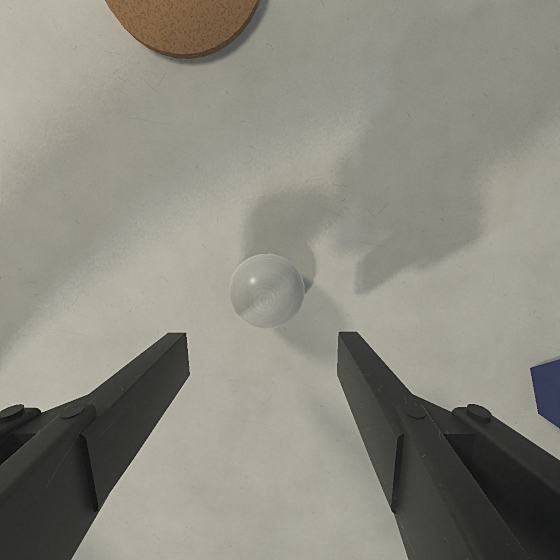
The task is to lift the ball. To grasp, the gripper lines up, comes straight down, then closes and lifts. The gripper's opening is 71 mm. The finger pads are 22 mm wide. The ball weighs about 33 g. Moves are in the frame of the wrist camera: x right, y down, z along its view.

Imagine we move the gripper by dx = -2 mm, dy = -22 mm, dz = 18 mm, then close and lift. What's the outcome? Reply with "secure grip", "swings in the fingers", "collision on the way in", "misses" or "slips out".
slips out

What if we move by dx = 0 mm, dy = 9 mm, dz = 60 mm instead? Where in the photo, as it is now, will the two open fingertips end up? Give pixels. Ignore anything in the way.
(219, 340) and (317, 340)

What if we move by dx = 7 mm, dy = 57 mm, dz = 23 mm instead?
(215, 441) and (339, 441)

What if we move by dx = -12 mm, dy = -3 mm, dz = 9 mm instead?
(171, 344) and (309, 343)

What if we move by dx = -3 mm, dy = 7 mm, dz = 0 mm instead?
(181, 369) and (330, 369)
